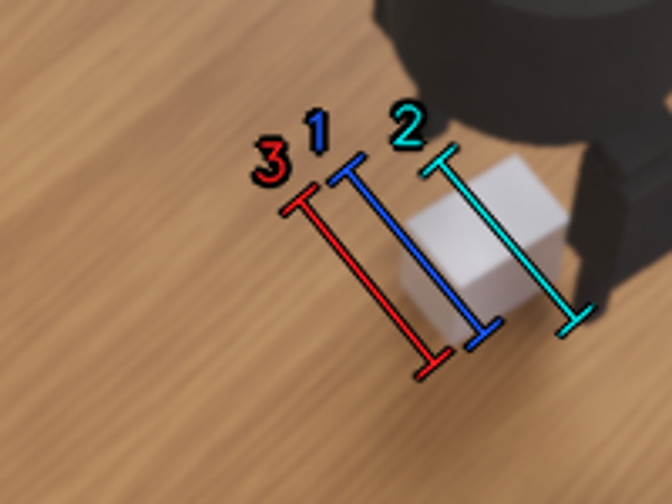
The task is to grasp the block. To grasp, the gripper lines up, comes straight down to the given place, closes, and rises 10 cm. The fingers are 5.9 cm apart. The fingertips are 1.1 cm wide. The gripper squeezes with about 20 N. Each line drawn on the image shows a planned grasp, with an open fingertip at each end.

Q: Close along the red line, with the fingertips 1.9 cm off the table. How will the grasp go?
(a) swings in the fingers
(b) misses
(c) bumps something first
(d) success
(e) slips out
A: b
